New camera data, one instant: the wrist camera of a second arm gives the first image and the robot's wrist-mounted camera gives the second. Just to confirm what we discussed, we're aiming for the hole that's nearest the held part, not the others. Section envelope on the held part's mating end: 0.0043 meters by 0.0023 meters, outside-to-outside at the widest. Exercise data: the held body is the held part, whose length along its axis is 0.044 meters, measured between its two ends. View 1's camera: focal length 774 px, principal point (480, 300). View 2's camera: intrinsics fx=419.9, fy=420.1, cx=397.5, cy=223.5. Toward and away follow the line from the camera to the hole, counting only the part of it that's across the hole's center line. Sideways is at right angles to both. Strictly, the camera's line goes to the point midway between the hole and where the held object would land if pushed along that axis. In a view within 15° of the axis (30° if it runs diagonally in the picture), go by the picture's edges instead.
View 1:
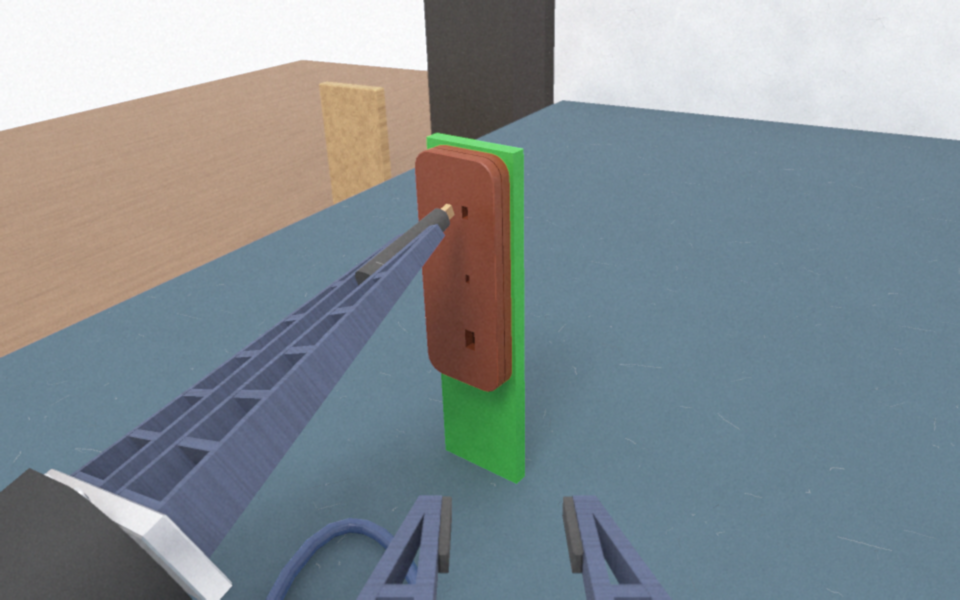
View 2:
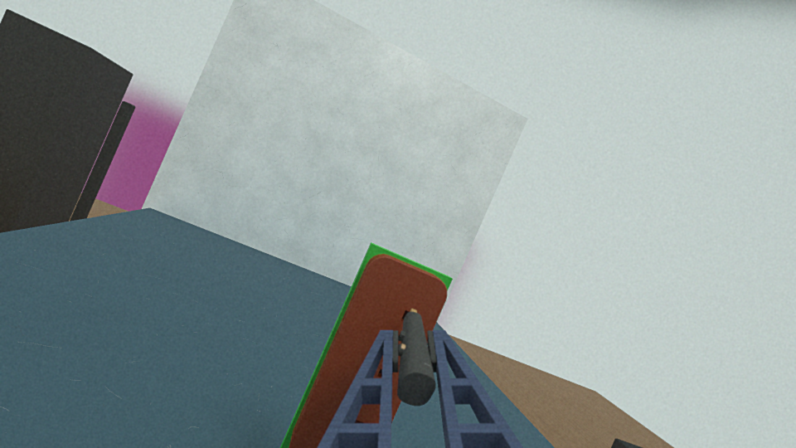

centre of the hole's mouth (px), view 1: (464, 212)
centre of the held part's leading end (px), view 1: (450, 209)
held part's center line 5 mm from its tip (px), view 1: (442, 217)
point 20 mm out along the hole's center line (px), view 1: (428, 230)
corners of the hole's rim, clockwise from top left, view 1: (461, 205), (467, 207), (468, 220), (461, 218)
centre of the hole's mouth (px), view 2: (406, 316)
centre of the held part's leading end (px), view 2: (411, 313)
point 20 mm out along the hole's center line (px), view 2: (413, 331)
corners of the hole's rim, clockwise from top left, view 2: (405, 310), (411, 312), (406, 323), (400, 320)
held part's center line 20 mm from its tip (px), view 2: (413, 342)
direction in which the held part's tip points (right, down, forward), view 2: [0.00, -0.33, 0.94]
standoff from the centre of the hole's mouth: 7.6 mm
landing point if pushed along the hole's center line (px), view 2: (409, 308)
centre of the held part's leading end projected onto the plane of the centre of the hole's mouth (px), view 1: (464, 203)
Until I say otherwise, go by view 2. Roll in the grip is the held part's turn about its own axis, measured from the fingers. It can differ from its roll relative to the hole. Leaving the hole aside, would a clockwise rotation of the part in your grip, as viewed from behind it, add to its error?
Yes
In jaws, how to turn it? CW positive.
-24°
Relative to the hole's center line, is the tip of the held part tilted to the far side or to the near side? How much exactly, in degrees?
11° to the near side
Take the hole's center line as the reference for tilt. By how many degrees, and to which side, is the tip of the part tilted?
13° to the right
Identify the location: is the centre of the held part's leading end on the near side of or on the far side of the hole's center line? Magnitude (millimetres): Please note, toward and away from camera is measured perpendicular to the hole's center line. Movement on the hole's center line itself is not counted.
2.4 mm to the near side
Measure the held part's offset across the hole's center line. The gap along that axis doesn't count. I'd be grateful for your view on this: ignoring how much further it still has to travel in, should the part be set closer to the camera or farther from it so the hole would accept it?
farther
